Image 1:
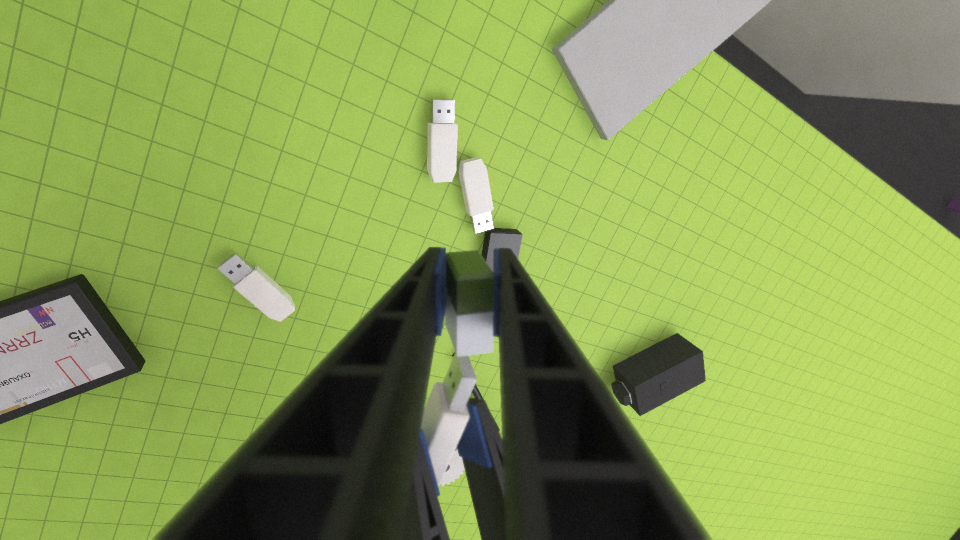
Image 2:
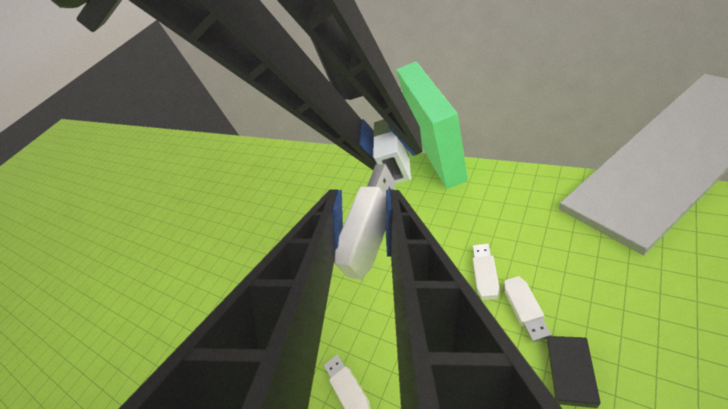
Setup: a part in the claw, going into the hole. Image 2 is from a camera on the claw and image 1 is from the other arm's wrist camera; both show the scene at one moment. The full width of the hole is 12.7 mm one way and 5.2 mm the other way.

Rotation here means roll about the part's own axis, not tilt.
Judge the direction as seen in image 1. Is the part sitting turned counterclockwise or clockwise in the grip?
Clockwise

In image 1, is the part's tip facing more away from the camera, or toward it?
Toward

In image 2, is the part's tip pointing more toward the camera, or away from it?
Away
